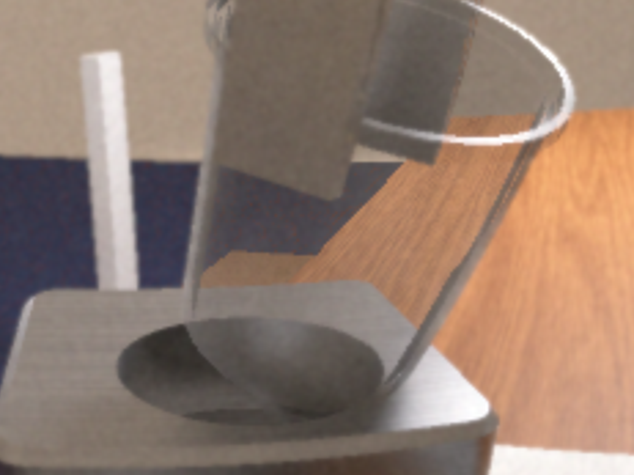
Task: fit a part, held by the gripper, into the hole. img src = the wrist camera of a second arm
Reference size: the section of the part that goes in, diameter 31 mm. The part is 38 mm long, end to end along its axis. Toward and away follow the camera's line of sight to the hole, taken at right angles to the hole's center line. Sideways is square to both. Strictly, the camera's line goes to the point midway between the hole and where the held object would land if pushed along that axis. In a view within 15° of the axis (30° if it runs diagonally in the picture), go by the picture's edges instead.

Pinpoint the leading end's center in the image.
(304, 315)
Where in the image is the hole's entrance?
(250, 363)
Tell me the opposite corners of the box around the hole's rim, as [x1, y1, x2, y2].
[117, 317, 383, 426]
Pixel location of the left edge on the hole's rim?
(119, 356)
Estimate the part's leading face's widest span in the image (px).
244
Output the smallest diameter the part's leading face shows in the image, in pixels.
165
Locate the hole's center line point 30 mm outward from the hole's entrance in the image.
(259, 128)
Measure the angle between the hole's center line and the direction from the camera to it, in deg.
66.1
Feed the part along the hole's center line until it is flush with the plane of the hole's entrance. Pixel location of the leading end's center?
(300, 364)
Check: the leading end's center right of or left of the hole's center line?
right
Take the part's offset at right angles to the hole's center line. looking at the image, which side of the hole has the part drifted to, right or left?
right
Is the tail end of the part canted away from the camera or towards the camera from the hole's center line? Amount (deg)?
22.0° towards
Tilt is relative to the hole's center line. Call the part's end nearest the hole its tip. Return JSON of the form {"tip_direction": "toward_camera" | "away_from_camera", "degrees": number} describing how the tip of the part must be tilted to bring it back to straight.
{"tip_direction": "toward_camera", "degrees": 22.0}
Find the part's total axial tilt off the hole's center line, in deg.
25.1
